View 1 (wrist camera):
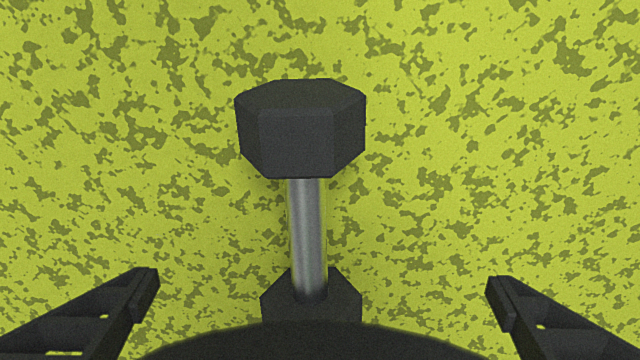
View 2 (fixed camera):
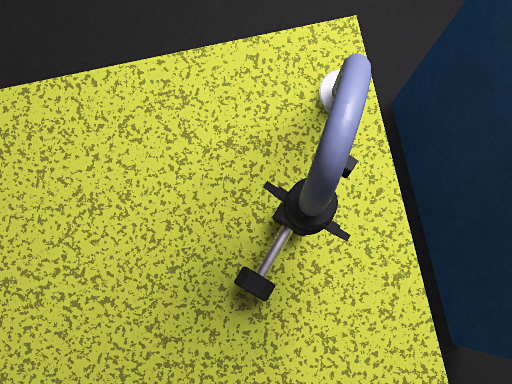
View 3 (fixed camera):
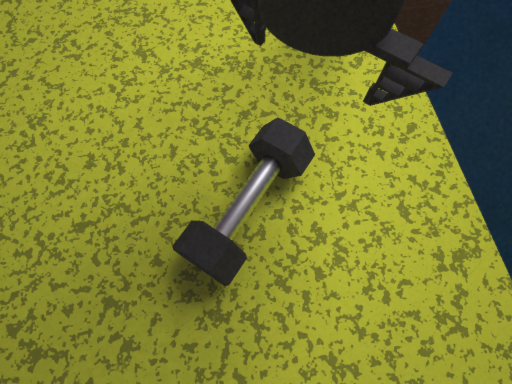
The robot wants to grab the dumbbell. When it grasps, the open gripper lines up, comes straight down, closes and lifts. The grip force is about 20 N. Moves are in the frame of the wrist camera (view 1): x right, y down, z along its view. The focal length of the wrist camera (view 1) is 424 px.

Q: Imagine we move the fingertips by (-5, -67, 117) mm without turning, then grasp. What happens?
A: It swings in the fingers, since they grip too far from its center of mass.

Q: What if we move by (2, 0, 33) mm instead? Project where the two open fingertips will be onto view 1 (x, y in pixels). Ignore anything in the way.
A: (201, 254) and (452, 260)

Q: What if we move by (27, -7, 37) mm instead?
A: (275, 231) and (521, 237)

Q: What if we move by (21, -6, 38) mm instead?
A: (258, 236) and (502, 242)
